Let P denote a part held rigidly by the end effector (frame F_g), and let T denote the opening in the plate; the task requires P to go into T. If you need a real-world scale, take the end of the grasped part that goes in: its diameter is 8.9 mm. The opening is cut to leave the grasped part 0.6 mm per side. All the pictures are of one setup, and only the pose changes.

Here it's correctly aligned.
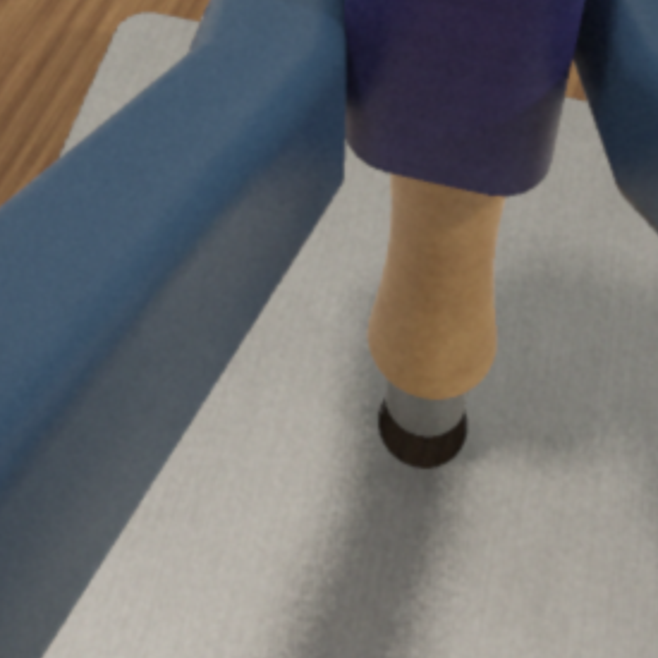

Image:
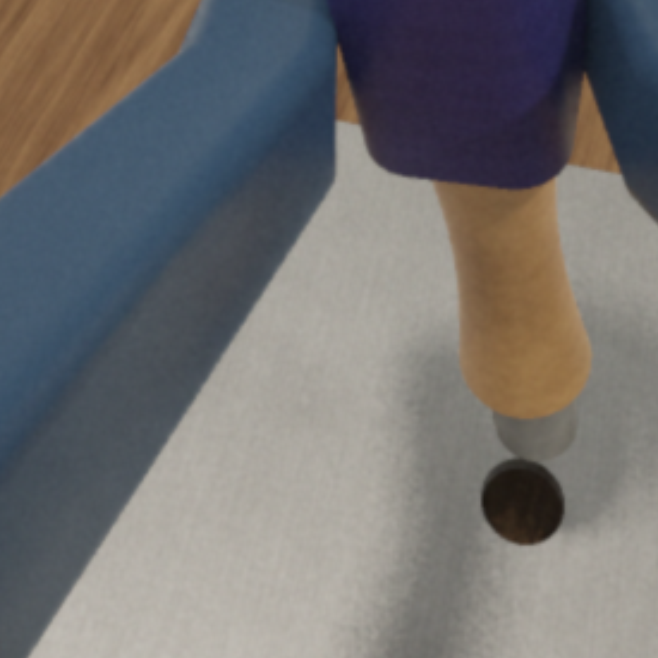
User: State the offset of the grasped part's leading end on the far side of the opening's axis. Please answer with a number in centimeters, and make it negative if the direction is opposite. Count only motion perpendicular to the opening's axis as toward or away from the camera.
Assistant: -0.16
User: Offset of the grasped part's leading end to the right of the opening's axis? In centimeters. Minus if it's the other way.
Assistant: 0.04
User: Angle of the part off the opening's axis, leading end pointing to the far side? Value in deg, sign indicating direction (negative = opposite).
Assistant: -1
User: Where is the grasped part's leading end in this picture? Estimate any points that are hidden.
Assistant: (536, 421)
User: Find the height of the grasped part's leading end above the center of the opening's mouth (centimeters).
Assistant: 2.72

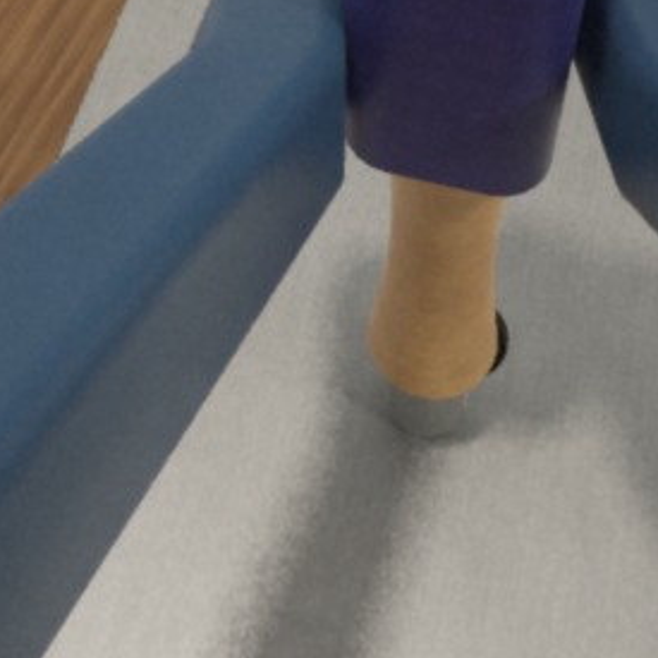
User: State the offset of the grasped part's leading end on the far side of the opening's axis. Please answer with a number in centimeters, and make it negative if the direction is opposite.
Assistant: -0.81
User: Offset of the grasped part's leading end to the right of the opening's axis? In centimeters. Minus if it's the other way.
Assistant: -0.29
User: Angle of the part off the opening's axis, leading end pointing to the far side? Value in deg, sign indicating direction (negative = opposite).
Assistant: -1
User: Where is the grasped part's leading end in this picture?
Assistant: (425, 396)
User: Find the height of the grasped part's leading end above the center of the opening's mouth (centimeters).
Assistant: 0.03

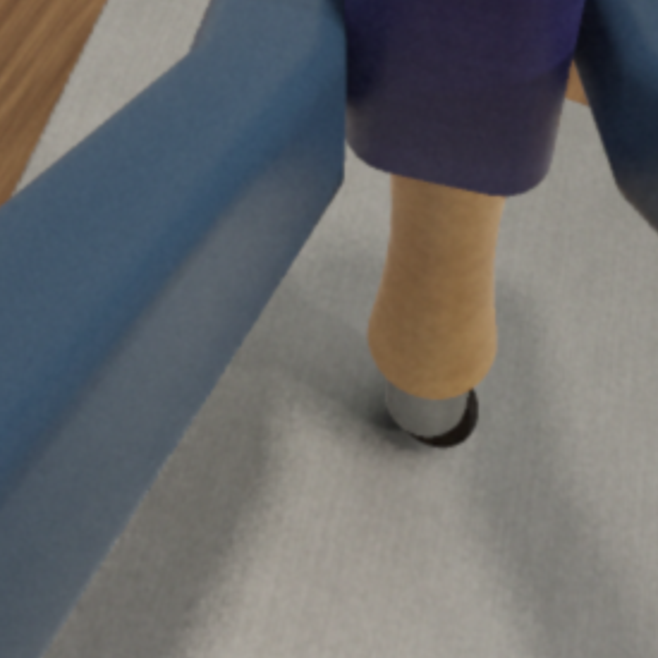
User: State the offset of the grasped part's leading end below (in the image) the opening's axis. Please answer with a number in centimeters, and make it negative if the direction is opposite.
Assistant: 0.09
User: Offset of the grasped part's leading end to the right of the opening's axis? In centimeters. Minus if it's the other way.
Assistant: -0.21
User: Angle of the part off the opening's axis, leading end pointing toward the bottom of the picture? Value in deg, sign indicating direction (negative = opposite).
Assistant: 0
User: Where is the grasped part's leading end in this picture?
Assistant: (425, 396)
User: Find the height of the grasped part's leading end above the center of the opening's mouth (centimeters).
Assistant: 0.30

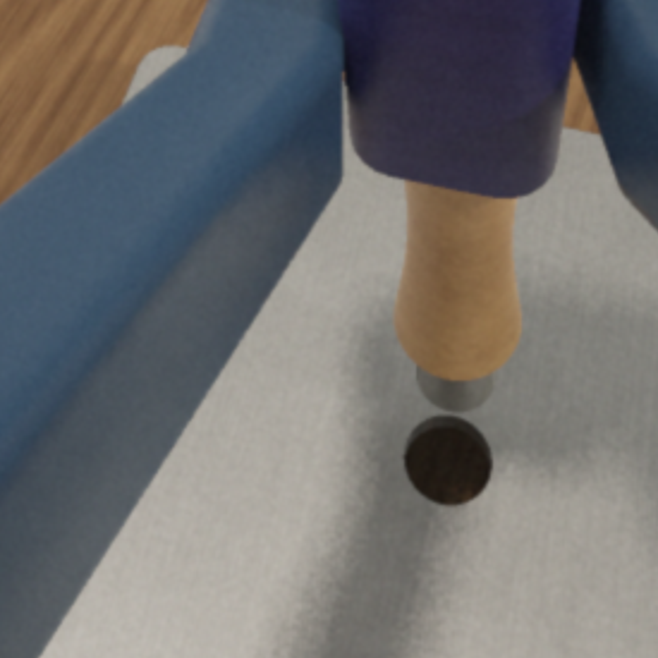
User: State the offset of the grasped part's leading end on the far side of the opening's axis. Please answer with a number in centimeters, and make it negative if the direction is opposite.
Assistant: 0.47
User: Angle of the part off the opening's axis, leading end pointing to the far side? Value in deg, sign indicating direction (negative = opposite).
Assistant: 3
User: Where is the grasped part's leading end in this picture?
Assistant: (455, 373)
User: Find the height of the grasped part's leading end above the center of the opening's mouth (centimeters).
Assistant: 1.18

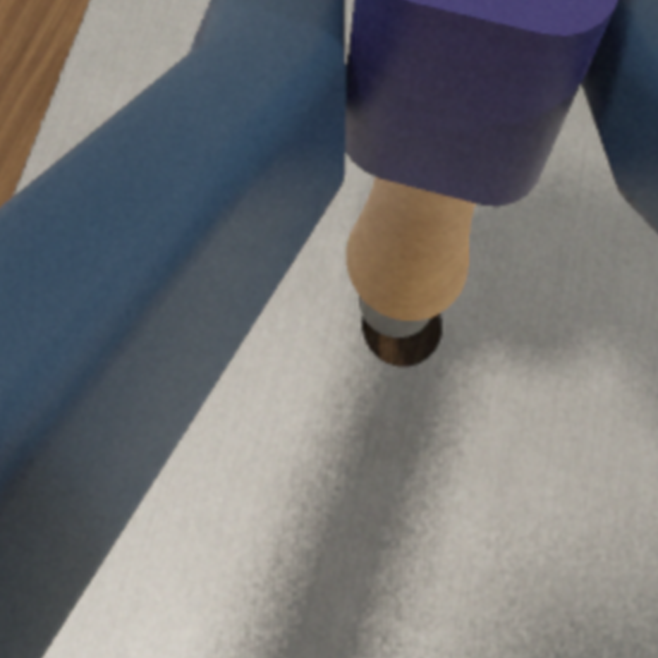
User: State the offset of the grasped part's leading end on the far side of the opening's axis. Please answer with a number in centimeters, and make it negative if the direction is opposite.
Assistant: -0.11
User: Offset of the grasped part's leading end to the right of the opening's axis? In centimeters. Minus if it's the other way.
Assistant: -0.11
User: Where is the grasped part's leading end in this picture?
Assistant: (396, 298)
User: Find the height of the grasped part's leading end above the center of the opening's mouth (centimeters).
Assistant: 1.37

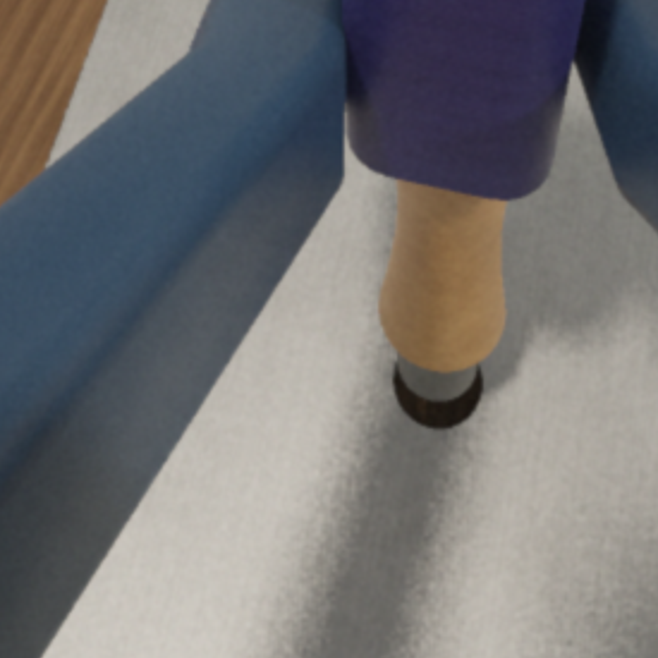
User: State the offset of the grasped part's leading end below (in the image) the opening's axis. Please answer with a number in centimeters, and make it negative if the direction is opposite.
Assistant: -0.14
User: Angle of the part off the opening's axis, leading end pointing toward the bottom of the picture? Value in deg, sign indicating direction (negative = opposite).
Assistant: 7
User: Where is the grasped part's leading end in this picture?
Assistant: (437, 361)
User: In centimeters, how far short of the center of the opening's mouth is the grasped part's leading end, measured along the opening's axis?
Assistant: Hard to tell when looking along the axis: about 0.00 to 1.50 cm. A look from the side would settle it.

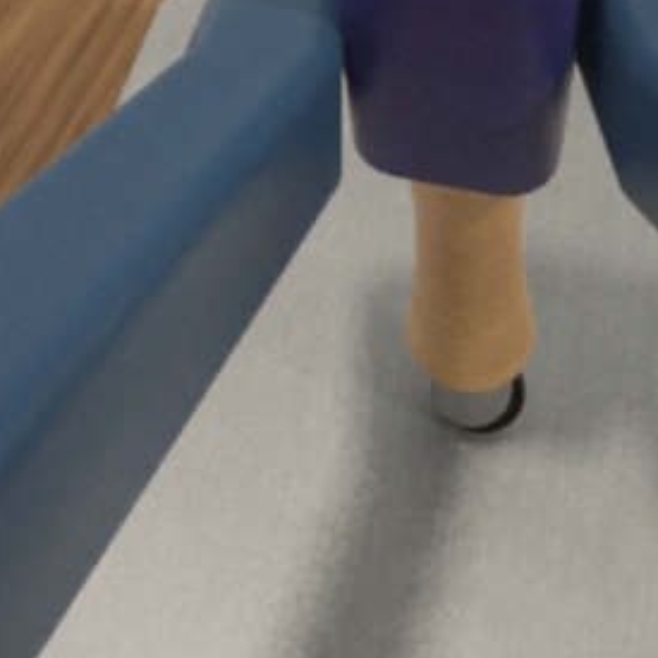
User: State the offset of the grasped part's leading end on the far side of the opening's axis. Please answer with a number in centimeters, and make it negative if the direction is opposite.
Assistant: -0.13
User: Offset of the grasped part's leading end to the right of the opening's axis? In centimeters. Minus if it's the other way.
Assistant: -0.10
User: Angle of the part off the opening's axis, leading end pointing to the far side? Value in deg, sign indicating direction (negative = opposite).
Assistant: 1
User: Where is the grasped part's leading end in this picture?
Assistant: (470, 387)
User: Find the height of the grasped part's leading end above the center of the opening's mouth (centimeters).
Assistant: 0.25
